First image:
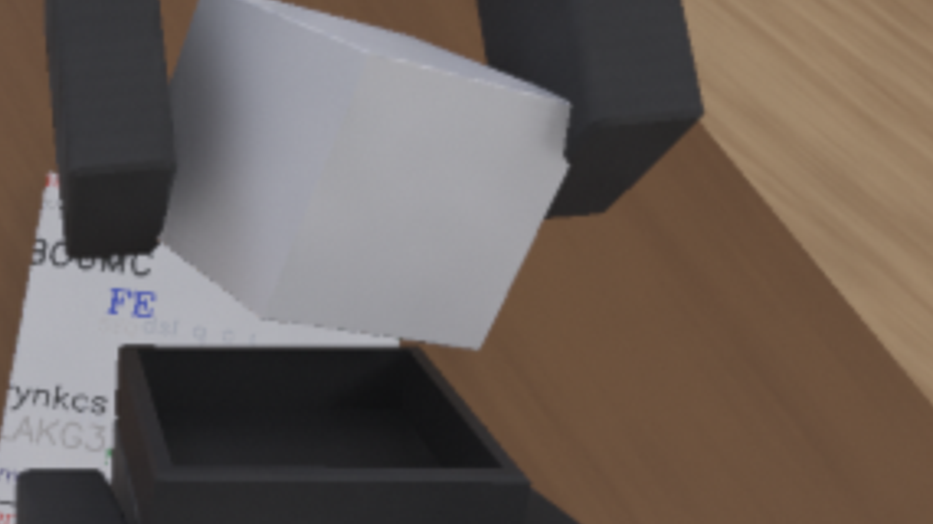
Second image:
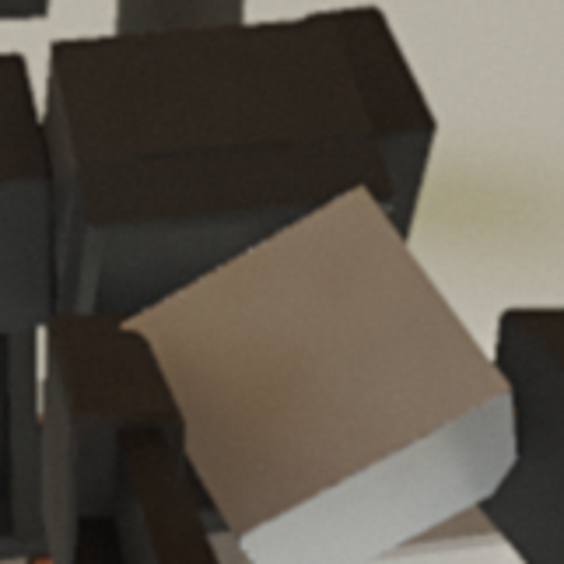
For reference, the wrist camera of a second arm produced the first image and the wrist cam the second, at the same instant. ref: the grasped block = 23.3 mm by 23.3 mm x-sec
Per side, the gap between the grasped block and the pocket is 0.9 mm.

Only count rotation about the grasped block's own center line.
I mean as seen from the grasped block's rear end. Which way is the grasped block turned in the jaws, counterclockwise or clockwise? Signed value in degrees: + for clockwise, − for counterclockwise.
-23

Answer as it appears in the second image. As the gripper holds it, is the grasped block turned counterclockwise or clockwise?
Counterclockwise

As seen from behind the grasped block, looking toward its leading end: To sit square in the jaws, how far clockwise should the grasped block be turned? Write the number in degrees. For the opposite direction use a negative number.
23
